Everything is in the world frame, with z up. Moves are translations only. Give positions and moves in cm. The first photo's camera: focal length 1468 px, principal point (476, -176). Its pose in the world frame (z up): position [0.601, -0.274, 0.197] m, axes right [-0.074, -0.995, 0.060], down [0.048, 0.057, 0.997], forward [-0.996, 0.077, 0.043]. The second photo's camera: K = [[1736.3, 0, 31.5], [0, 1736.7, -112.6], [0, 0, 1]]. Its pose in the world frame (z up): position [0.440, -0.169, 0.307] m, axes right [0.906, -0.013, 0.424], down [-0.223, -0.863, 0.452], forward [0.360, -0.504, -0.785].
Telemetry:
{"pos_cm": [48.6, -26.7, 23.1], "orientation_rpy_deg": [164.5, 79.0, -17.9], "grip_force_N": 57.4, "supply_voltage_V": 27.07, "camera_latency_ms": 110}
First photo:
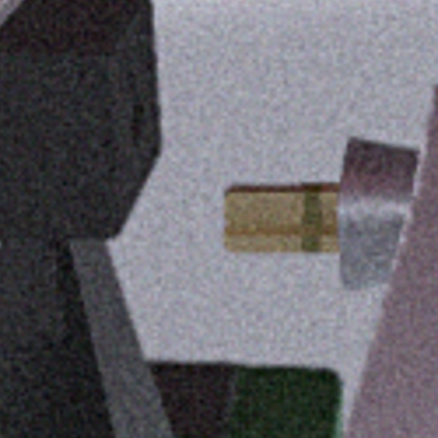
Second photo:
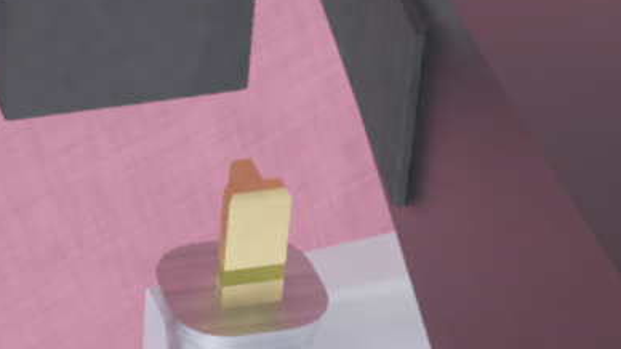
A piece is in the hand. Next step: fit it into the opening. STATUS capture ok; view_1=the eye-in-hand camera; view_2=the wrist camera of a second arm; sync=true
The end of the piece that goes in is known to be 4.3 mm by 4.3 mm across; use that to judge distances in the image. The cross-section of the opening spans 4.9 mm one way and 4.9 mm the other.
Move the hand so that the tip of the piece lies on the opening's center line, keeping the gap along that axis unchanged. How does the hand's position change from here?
[-0.9, 0.0, -0.6]
